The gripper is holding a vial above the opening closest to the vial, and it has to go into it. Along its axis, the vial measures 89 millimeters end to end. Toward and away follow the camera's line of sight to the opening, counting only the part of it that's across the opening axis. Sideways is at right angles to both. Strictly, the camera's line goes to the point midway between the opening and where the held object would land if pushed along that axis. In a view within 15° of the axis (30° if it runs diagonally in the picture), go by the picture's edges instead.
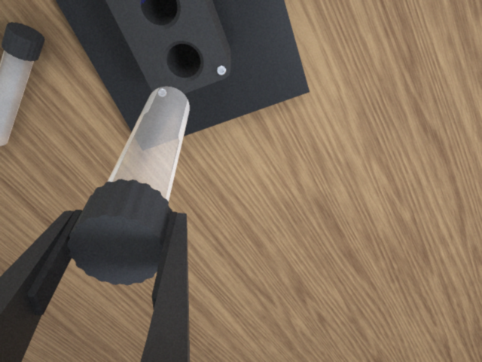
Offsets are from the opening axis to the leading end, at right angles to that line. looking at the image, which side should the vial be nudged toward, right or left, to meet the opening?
left
